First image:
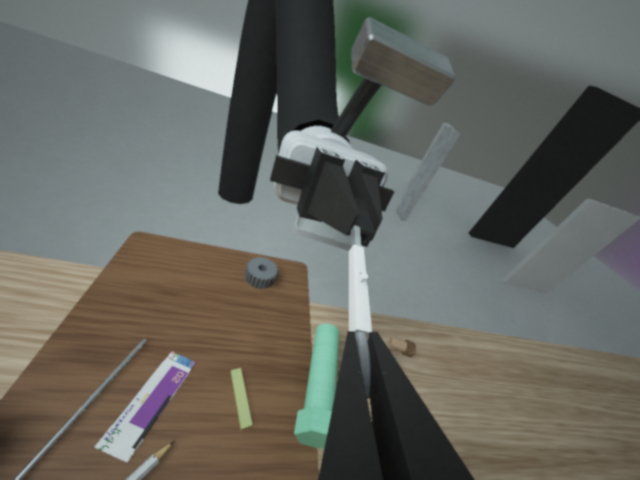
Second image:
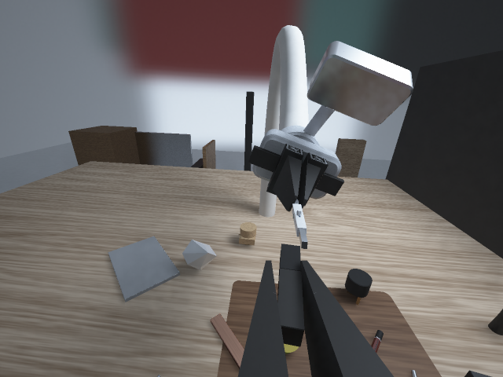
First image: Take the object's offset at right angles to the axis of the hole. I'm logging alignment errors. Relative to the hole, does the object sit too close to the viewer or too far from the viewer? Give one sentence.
It sits too close to the viewer.
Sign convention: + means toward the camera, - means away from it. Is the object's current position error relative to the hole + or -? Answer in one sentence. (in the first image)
The error is +.
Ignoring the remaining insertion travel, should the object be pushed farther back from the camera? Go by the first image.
Yes.
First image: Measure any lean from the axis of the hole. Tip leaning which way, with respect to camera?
Toward the camera.
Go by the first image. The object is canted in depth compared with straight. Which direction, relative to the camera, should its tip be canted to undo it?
Away from the camera
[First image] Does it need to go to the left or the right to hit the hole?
right
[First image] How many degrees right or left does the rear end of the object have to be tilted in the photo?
7° right.
